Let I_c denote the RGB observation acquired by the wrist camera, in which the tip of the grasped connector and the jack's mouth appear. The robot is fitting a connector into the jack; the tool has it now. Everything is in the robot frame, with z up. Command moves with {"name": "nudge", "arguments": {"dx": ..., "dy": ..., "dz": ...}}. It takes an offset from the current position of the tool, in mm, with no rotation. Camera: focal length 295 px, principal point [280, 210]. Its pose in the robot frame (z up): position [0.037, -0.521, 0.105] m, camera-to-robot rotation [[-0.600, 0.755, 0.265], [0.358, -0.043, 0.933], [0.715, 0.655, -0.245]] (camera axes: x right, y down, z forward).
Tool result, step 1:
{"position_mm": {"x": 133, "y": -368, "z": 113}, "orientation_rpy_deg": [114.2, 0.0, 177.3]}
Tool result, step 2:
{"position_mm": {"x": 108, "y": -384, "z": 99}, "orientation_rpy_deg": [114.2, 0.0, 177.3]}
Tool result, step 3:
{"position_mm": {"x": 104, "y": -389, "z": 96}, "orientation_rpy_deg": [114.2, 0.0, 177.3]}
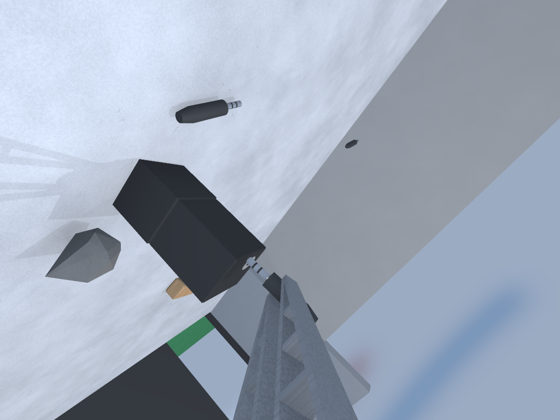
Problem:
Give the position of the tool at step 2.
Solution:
{"x": 108, "y": -384, "z": 99}

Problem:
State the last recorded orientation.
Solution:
[114.2, 0.0, 177.3]
